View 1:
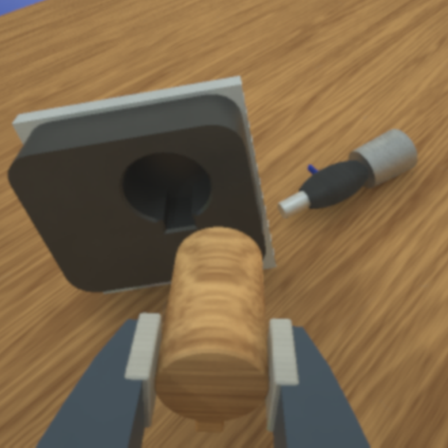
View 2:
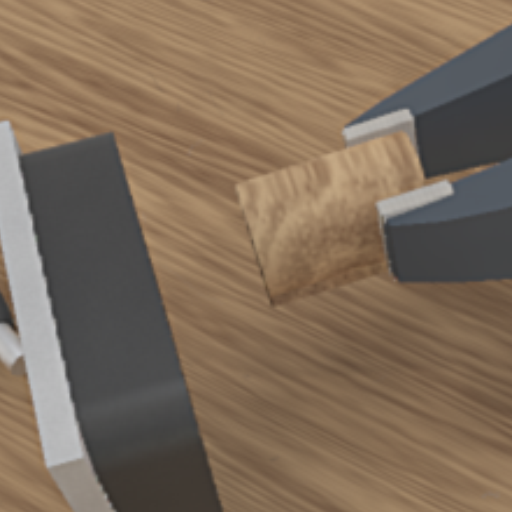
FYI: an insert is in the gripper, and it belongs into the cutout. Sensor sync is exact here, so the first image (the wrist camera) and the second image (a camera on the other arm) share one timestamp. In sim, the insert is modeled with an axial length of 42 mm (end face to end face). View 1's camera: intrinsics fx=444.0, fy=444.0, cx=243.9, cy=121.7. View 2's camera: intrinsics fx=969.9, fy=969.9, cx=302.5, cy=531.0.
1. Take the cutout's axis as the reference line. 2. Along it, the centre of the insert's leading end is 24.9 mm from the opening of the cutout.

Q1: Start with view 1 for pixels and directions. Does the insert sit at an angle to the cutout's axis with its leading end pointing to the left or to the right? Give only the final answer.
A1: Right
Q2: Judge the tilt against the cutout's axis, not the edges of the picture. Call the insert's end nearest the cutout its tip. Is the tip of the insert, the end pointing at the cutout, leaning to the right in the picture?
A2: Yes
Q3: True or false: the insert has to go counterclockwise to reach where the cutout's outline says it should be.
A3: True.
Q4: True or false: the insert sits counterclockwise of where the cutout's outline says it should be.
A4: False.
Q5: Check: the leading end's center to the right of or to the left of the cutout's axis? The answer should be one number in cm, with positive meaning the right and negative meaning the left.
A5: +1.92
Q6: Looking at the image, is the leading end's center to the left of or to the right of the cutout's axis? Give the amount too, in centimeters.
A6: Right, 1.92 cm
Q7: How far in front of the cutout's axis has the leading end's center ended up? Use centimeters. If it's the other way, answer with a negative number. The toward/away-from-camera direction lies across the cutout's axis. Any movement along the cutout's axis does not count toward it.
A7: -0.68
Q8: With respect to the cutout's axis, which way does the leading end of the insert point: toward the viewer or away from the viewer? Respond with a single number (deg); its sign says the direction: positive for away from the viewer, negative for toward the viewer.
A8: +5
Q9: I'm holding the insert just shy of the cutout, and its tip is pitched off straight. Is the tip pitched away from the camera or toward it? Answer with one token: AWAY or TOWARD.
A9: AWAY
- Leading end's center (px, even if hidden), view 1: (219, 259)
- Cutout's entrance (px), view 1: (166, 190)
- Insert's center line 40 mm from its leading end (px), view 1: (212, 379)
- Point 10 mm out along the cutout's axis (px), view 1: (164, 209)
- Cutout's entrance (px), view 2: (158, 289)
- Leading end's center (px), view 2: (251, 242)
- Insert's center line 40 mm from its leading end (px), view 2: (407, 192)
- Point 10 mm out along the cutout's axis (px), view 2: (201, 278)
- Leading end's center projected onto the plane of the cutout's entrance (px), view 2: (153, 268)
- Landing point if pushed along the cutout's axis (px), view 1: (218, 206)
